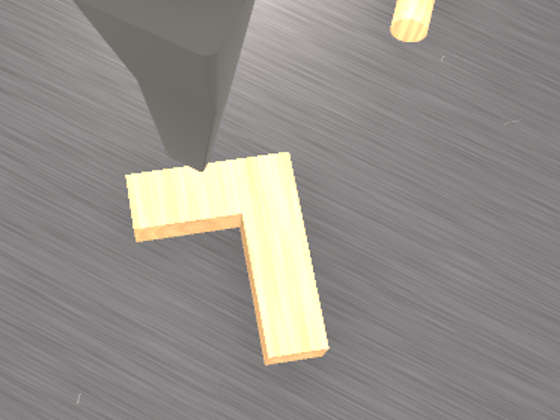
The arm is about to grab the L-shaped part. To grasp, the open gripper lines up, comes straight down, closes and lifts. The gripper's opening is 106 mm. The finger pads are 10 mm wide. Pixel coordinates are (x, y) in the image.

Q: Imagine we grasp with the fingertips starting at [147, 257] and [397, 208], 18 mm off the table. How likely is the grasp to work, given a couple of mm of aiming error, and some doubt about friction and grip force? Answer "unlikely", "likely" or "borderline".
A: unlikely
